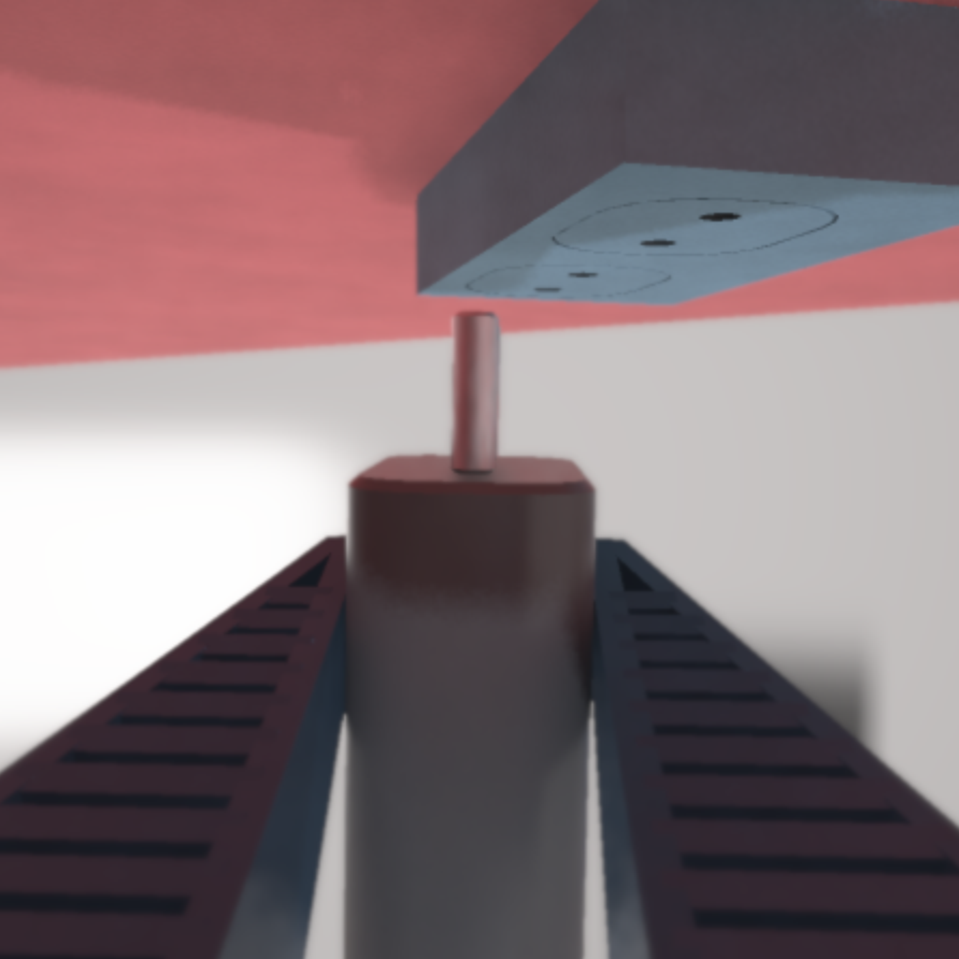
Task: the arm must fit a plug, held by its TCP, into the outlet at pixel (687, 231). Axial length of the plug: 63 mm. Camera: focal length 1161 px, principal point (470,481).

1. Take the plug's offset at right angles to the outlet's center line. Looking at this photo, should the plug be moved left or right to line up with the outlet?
It should be moved right.

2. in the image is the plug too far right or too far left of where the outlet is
too far left

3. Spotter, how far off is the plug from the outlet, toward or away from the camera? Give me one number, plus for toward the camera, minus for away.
+31 mm

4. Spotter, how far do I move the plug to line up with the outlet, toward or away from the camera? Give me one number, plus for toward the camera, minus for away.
-31 mm

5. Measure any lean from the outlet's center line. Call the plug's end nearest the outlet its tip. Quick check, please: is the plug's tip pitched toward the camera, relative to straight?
Yes

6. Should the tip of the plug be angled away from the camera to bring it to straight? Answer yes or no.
yes
